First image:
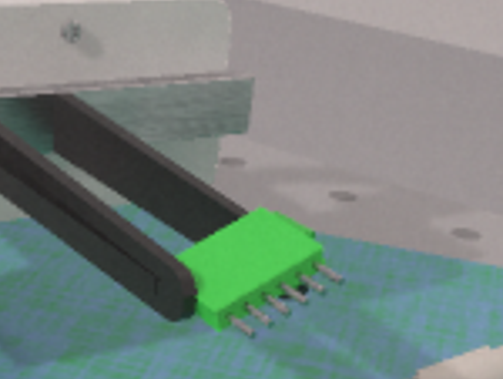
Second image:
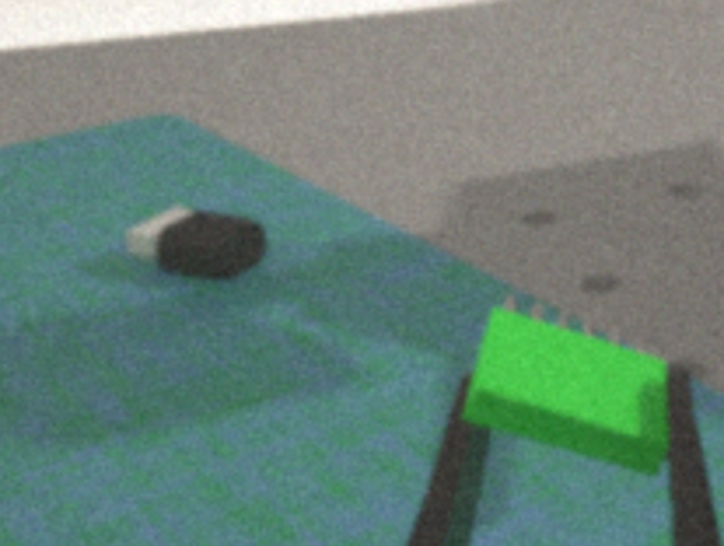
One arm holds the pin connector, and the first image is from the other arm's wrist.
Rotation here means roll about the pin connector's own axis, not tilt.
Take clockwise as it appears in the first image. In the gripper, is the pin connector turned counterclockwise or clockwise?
counterclockwise
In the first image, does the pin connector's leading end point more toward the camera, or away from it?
toward
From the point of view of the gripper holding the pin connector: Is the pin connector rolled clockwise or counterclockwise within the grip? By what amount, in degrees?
clockwise, 21°
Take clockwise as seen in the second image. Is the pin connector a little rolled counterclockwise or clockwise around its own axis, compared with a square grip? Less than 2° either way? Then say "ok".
clockwise
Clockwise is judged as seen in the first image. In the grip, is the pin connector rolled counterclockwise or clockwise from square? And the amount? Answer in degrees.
counterclockwise, 21°
